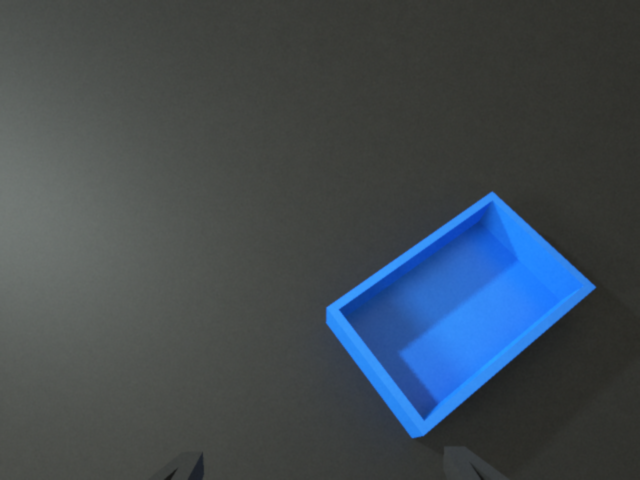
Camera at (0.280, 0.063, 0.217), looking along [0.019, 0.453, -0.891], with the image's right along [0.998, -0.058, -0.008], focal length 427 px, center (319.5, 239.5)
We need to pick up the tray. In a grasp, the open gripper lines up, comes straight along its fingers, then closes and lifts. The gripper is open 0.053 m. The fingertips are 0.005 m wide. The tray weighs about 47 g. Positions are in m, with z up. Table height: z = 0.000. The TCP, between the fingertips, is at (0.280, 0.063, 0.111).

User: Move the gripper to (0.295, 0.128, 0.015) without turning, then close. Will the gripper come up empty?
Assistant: No.

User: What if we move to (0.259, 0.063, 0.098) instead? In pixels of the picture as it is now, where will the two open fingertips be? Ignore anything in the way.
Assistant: (133, 467) and (348, 463)

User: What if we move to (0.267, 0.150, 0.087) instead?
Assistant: (203, 192) and (348, 190)
